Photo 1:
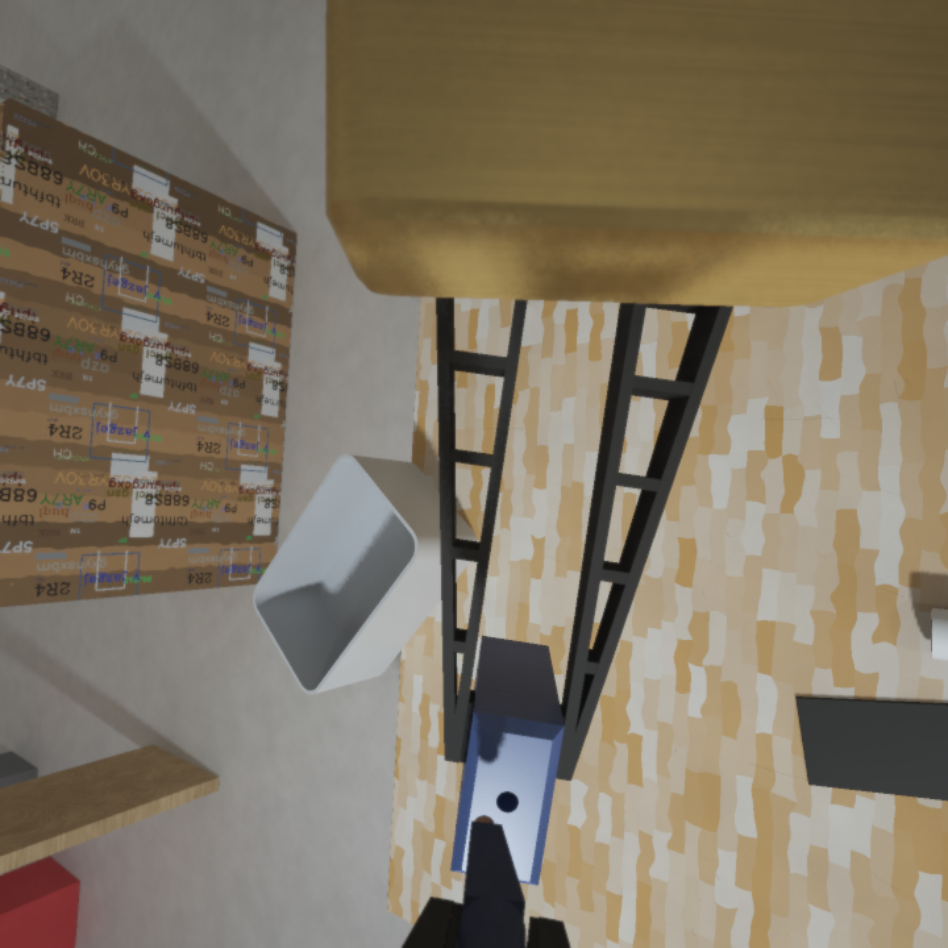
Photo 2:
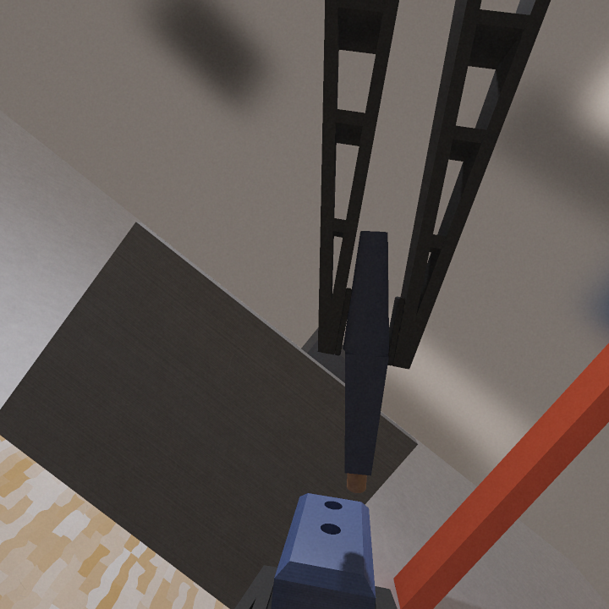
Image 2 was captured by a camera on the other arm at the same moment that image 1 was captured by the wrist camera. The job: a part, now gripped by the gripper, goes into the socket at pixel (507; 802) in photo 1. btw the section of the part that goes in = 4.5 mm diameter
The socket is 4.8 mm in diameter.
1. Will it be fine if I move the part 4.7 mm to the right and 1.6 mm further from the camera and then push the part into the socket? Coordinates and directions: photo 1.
Not yet. Swing the part's back end 3° to the left and 10° further from the camera, pivoting on its leading end. Then make that move, and push it straight in.
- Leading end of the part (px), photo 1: (483, 826)
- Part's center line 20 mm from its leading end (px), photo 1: (487, 883)
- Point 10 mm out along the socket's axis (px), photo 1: (507, 832)
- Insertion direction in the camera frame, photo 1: [0.05, -0.09, 1.00]
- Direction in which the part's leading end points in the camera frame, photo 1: [-0.02, 0.09, 1.00]
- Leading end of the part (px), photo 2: (356, 487)
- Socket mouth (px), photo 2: (330, 528)
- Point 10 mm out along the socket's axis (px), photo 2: (335, 485)
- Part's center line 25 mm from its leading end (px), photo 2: (363, 383)
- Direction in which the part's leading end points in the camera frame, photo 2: [-0.05, 0.99, 0.15]
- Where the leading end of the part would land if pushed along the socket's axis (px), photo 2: (351, 534)
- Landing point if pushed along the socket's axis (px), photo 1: (485, 794)
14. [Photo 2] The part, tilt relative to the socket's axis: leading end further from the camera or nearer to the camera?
Further
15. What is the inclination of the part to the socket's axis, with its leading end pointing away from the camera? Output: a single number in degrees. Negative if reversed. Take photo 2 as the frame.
10
